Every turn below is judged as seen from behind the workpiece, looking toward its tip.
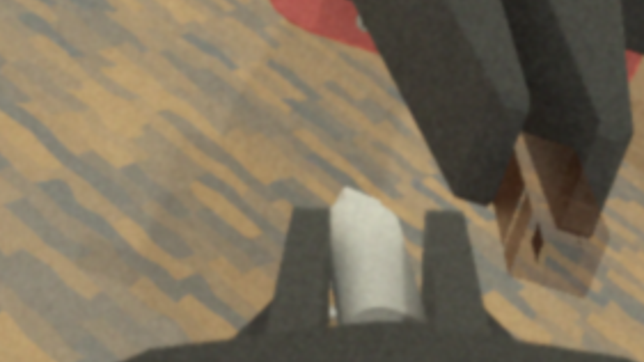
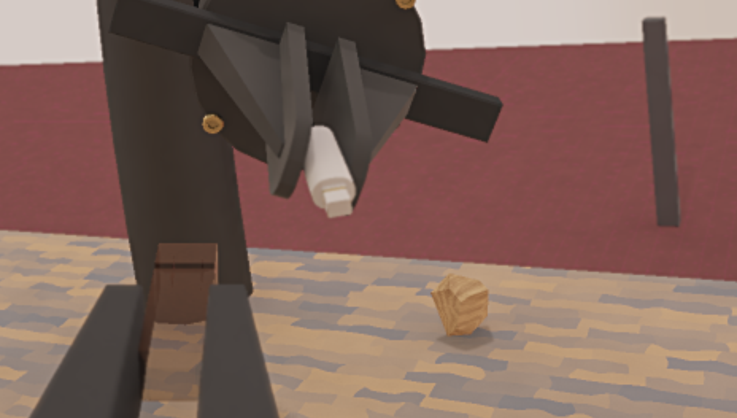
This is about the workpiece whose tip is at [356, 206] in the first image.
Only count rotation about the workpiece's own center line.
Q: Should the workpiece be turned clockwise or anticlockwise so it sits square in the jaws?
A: anticlockwise
